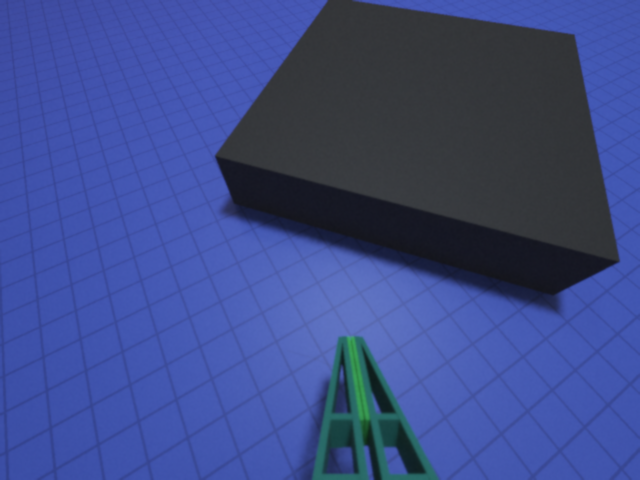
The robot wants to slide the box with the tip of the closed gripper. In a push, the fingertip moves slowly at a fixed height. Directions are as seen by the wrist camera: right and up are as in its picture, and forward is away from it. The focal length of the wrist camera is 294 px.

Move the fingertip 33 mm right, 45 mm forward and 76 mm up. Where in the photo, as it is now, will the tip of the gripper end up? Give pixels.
(409, 151)

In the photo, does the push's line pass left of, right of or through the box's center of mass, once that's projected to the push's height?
Through it

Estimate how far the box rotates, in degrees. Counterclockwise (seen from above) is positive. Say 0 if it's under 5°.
0

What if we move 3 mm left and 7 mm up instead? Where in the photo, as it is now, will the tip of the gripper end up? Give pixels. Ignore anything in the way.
(339, 324)

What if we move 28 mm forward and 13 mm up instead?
(343, 290)

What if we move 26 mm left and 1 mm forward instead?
(268, 345)

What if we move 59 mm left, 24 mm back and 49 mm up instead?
(113, 176)
